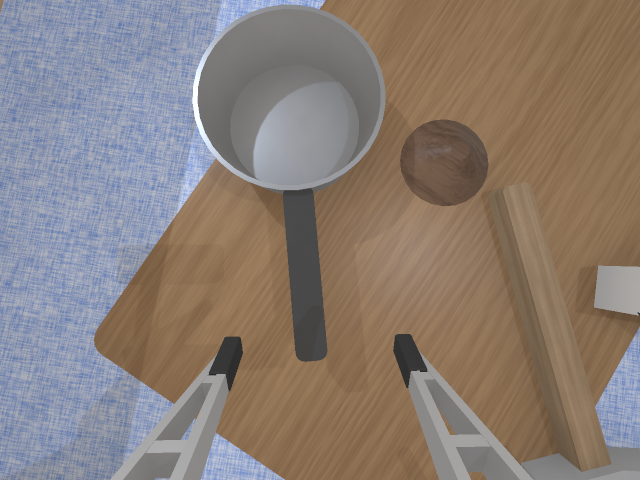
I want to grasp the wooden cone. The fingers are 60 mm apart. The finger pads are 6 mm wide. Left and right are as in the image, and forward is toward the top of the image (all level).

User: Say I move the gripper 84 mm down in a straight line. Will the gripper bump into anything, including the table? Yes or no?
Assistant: No
